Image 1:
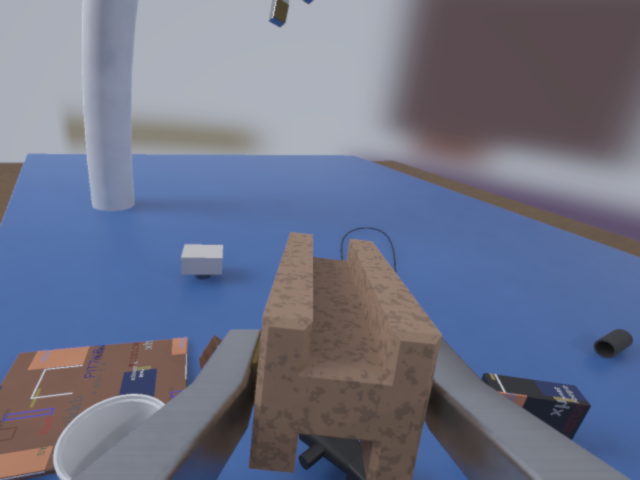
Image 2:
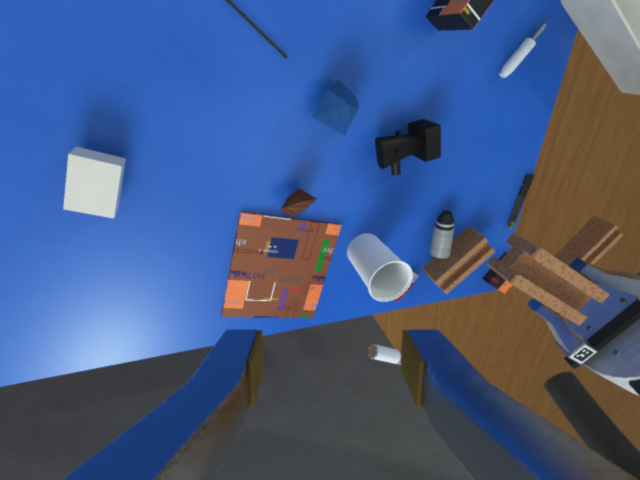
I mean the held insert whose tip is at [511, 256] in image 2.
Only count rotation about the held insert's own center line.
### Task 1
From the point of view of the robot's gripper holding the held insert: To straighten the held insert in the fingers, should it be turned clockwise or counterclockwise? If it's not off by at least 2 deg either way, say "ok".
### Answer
counterclockwise
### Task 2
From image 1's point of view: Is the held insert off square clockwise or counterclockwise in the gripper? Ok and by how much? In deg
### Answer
clockwise, 7 deg
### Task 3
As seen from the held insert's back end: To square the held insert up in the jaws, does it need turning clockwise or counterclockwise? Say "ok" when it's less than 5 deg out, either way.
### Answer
counterclockwise
